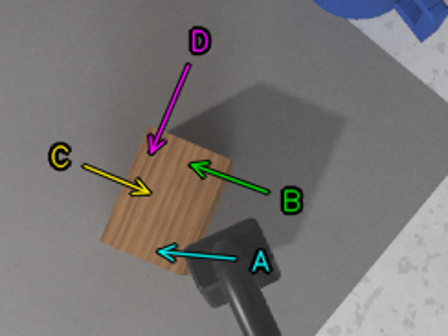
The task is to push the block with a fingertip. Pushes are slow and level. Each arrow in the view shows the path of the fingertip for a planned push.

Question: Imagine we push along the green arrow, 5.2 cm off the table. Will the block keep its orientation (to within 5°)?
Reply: No.
